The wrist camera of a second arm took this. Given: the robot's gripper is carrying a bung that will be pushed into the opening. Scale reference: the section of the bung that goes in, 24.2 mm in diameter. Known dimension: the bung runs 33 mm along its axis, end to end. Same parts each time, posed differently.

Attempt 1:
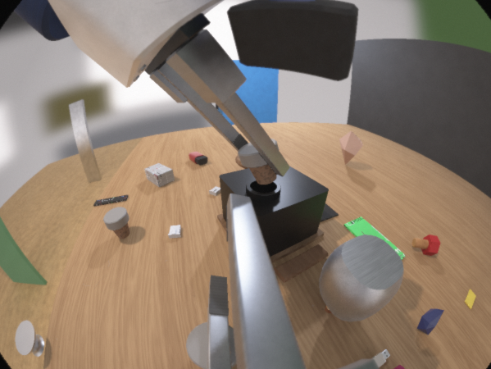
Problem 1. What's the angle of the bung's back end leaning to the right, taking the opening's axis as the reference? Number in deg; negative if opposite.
-17.1

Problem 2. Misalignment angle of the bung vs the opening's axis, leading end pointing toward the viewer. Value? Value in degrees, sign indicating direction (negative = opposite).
-3.1

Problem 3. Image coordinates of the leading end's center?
(266, 178)

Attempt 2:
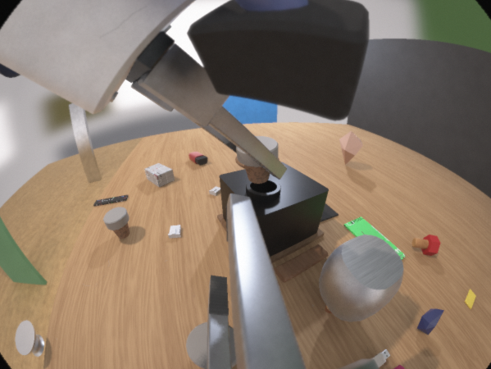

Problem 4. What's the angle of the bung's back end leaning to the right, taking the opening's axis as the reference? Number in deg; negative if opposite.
-3.3

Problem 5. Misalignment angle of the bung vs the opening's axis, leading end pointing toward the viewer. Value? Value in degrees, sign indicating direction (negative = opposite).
-8.7

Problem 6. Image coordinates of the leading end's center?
(258, 177)

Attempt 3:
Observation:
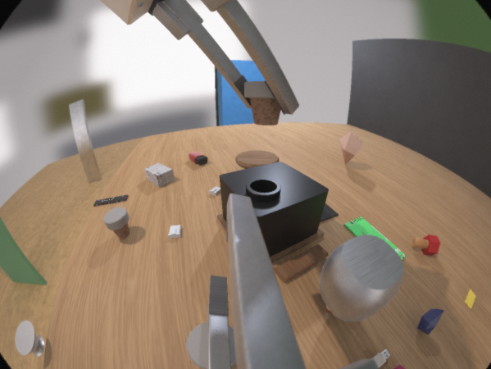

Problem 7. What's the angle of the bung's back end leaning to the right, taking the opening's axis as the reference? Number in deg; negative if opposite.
0.0

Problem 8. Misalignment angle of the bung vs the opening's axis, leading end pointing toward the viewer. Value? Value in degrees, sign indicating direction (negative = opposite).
0.0

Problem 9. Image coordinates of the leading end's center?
(265, 123)

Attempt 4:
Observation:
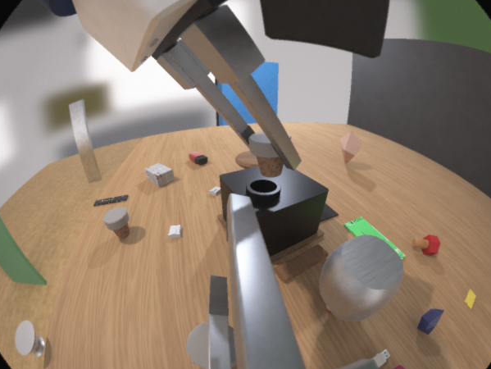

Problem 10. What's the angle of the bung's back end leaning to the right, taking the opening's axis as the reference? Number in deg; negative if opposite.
-4.3

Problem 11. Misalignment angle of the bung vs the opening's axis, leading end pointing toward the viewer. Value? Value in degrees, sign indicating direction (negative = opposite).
-4.4

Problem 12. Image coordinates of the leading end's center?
(271, 172)

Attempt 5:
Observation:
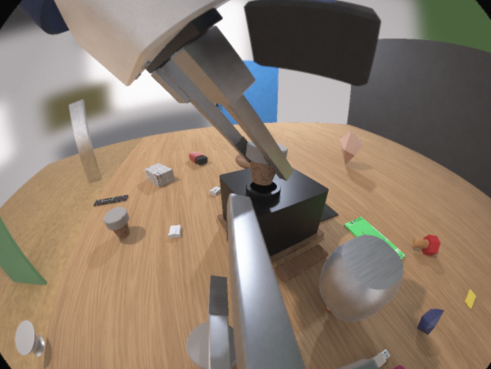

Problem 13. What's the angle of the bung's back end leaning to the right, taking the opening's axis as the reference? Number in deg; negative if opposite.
7.4

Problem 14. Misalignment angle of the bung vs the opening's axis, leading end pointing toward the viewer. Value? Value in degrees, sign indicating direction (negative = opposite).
2.4

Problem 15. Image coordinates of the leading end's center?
(261, 180)

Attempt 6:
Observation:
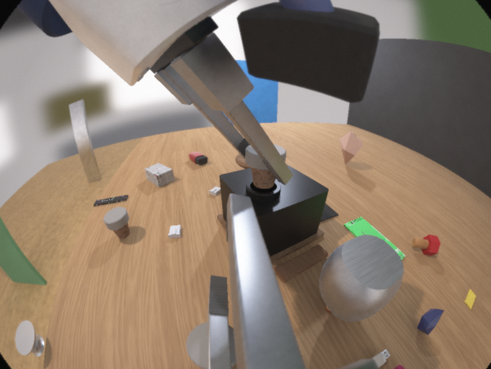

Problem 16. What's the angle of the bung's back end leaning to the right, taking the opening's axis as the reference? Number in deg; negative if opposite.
1.5

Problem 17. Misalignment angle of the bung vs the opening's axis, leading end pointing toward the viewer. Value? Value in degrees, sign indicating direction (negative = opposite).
-1.6

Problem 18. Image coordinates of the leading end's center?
(263, 183)

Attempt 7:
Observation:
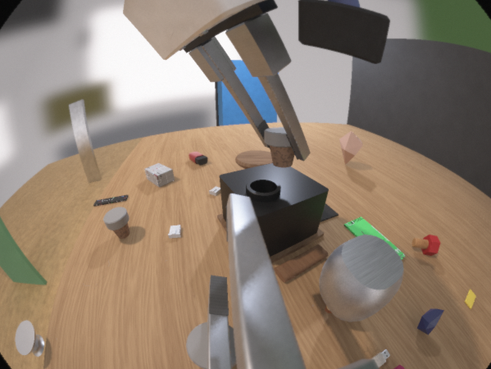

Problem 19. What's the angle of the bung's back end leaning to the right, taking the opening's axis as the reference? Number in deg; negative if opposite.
-2.9

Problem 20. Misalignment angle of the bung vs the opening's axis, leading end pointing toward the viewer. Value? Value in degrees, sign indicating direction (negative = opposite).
2.1

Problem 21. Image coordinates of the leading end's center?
(282, 164)

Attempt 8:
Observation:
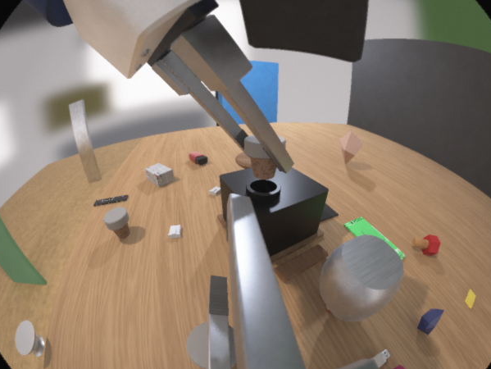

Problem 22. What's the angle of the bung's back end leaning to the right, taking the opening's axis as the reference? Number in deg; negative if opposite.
-0.4

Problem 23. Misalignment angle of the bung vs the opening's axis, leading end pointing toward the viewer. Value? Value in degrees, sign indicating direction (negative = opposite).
0.5

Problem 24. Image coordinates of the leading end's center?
(264, 174)
